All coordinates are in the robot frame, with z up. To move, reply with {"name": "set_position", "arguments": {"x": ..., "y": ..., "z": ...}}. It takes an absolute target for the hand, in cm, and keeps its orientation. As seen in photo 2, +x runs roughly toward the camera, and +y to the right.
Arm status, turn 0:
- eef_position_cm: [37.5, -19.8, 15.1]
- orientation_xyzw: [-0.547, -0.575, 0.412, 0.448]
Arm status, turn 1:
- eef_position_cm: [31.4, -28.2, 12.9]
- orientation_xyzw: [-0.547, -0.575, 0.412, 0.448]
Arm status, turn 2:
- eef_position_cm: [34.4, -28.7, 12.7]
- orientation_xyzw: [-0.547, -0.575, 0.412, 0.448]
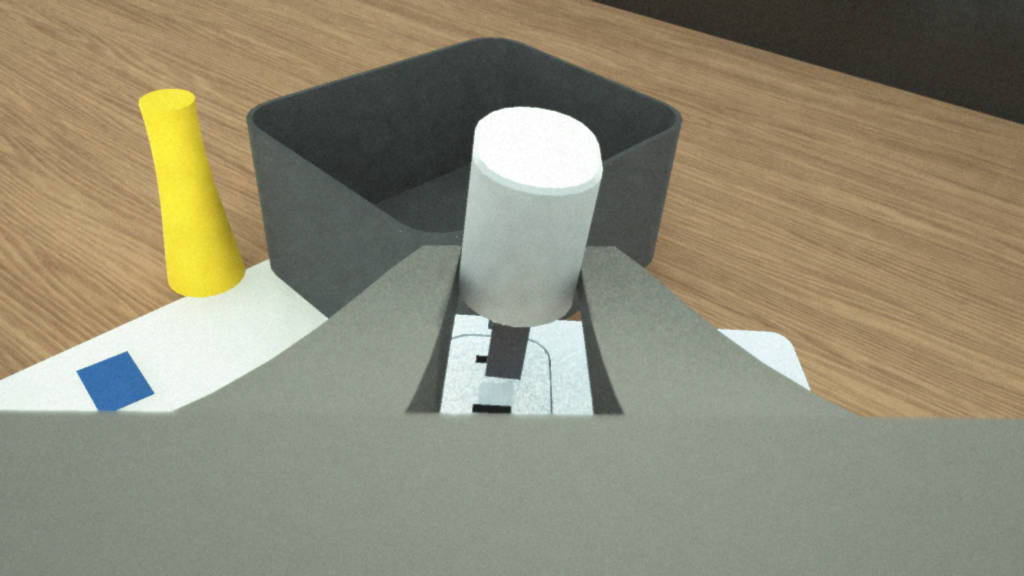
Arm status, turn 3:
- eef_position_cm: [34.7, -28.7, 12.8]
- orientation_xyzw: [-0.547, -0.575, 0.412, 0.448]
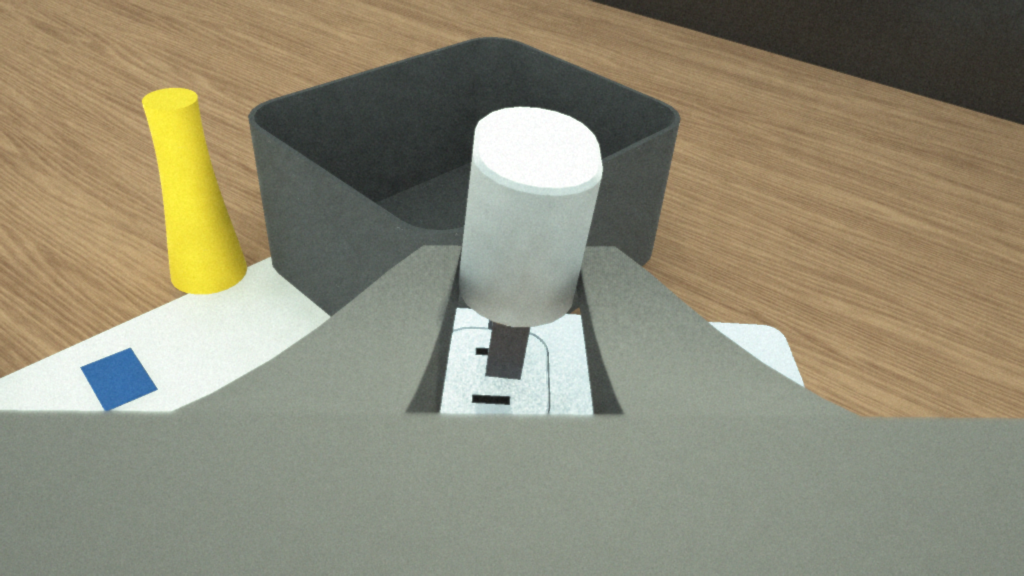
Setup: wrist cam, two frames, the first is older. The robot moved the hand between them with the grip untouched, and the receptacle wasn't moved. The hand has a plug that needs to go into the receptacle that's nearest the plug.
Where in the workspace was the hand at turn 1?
[31.4, -28.2, 12.9]
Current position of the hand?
[34.7, -28.7, 12.8]
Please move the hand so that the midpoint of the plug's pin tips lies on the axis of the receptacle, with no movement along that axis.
{"name": "set_position", "arguments": {"x": 34.7, "y": -28.9, "z": 12.8}}
